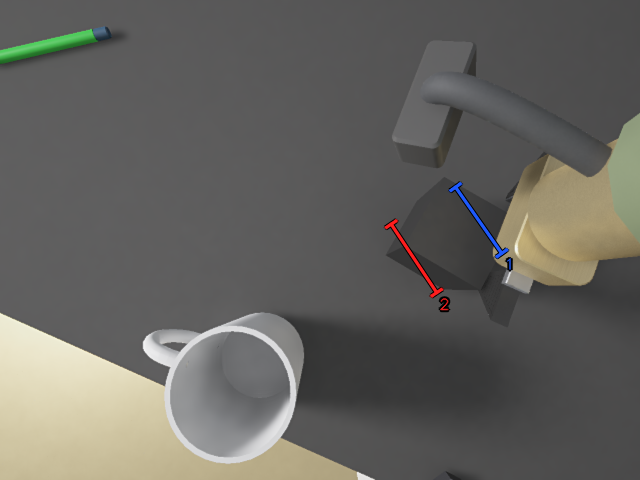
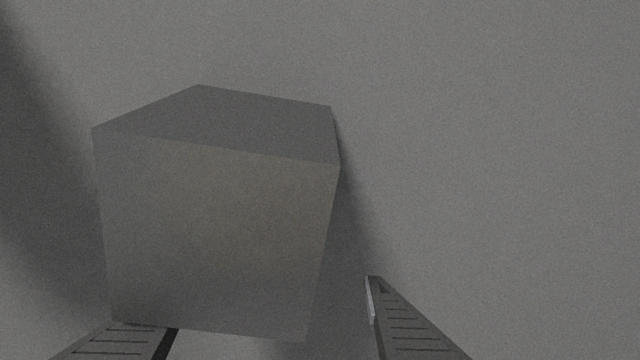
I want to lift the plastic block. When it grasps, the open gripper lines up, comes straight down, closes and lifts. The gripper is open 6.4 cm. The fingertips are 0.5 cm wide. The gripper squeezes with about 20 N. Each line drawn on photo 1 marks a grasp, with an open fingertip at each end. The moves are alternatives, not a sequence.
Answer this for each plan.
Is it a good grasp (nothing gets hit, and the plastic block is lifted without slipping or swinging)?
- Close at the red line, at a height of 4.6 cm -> No
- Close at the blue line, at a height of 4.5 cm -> No
